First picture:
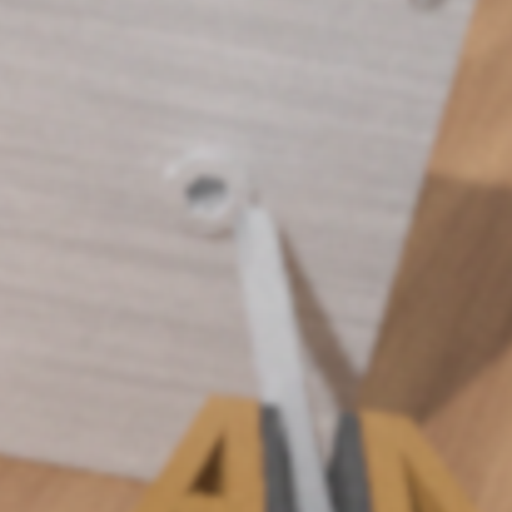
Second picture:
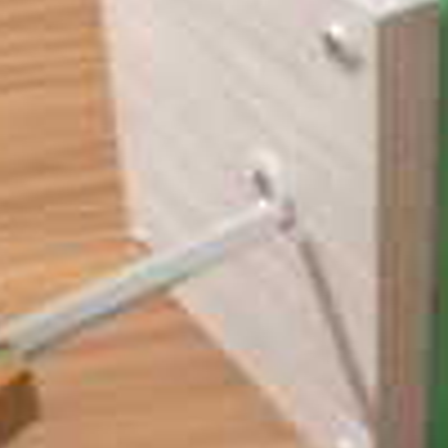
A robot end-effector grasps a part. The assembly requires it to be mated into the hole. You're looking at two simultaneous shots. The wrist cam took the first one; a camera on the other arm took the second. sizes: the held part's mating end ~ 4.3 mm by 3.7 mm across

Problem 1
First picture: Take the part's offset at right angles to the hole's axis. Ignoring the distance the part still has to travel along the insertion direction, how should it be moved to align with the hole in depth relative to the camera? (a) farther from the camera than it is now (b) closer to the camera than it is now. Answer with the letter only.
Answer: b
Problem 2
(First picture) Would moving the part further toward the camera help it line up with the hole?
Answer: Yes
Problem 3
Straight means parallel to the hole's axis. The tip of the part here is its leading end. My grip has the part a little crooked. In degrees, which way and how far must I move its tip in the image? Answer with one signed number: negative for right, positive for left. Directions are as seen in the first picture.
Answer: -3.1°
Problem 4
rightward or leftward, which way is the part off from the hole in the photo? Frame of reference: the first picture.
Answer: rightward
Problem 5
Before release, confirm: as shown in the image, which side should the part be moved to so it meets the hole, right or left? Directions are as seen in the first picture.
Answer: Left
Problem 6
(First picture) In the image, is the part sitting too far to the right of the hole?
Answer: Yes
